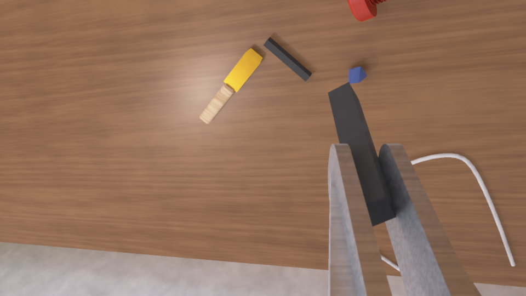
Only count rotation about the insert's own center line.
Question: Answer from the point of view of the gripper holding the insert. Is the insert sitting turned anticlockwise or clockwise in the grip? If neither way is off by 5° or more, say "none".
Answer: Anticlockwise
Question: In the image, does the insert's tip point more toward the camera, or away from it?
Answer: Away
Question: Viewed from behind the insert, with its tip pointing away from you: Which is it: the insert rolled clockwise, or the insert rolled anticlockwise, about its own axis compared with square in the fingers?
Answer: Anticlockwise
